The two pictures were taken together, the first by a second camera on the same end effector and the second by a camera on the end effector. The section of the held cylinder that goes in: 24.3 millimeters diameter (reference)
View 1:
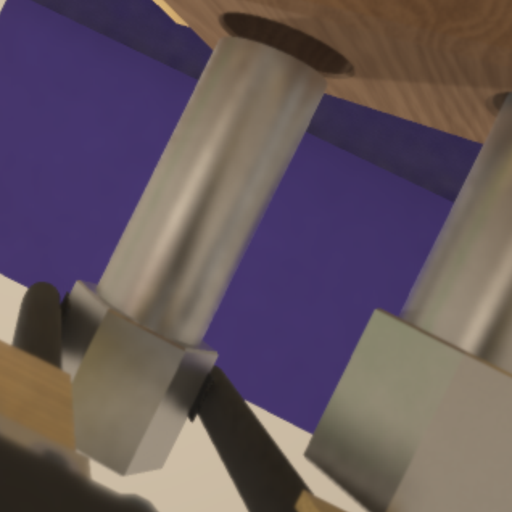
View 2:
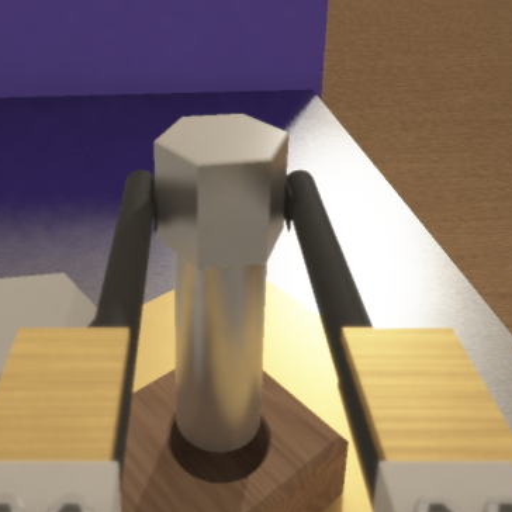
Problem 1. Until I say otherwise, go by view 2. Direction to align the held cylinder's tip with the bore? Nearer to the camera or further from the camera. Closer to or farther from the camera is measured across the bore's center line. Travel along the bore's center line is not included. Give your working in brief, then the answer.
View 2: leading end at (218, 414), bore at (218, 435)
View 1: leading end at (272, 63), bore at (284, 46)
Let g be the gap along the axis, d the offset away from view 2's camera, and s the offset to the right in view 2
s ≈ -0.3 mm
In view 2 it looks 5.0 mm out along the axis: 0.67 g + 0.75 d = 5.0
In view 1 it looks 4.1 mm out along the axis: 0.97 g + 0.25 d - 0.07 s = 4.1
Solving: g = 3.2 mm, d = 3.8 mm
Answer: Nearer

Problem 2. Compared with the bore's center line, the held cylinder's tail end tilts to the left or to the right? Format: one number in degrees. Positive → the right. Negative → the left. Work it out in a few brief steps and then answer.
Leading end at (218, 414)
50 mm back along its center line: (220, 266)
If it were straight, that would be at (220, 266)
The difference has a component of 0.0 px to the right
At about 3.84 px/mm, that's 0.0 / 3.84 = 0.0 mm
Its tail end leans asin(0.0 / 50) = 0° that way
Answer: 0
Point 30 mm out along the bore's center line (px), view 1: (219, 176)
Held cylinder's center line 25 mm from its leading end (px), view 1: (219, 169)
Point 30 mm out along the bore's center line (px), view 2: (220, 349)
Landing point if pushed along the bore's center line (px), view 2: (217, 423)
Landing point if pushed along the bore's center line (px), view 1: (278, 49)

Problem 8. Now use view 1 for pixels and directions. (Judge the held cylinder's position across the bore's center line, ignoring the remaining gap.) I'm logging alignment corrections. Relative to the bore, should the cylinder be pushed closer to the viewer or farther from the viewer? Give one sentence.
It should be pushed closer to the viewer.

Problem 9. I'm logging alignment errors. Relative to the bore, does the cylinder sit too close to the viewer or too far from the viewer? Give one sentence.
It sits too far from the viewer.
